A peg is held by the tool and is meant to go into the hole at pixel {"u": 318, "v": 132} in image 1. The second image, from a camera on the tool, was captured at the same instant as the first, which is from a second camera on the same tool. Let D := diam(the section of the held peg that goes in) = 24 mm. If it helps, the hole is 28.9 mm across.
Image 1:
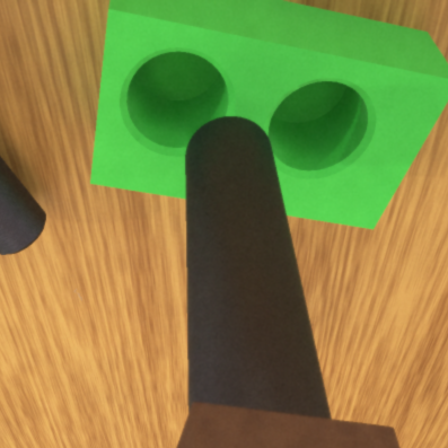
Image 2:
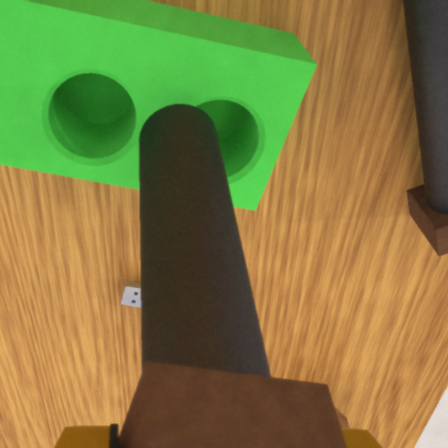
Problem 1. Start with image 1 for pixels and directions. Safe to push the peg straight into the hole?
No. Tilt the peg's rear end 4° away from the camera, pivoting on its tip. Shift the peg 26 mm right and 8 mm away from the camera. Then guide it straight in.
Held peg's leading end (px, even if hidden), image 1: x=228, y=153
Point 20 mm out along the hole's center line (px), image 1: x=330, y=172
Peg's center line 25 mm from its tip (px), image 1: x=233, y=204
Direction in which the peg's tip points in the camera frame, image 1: [0.01, -0.71, 0.70]
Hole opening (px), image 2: x=91, y=120
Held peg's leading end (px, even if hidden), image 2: x=177, y=137
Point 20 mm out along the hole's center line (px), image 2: x=87, y=148
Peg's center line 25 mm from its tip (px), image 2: x=182, y=183
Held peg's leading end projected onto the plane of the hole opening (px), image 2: x=175, y=121
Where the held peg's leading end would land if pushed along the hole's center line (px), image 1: x=225, y=131
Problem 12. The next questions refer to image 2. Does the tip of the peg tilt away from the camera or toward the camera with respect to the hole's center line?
Toward
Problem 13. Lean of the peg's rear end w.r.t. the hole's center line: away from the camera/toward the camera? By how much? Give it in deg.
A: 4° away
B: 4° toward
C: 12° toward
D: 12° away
A
